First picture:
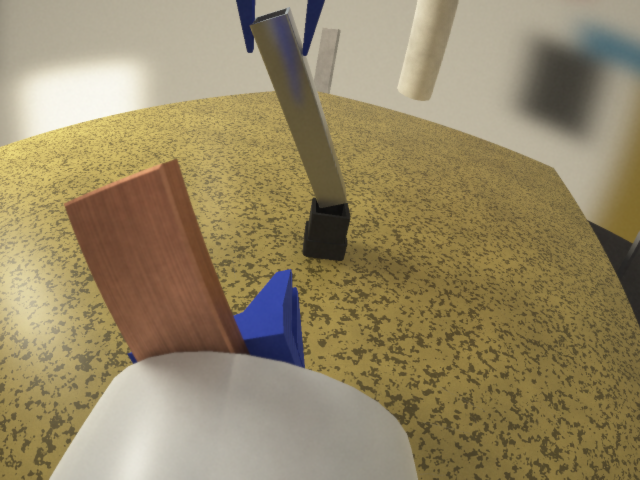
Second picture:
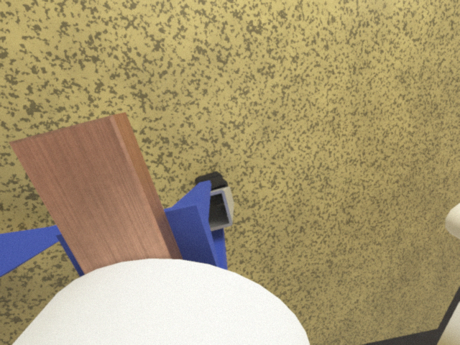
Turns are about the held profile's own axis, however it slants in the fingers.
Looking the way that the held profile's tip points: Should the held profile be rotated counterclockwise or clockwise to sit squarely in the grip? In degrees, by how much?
0°
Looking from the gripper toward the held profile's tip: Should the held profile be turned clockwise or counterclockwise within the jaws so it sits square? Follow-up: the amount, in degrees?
0°
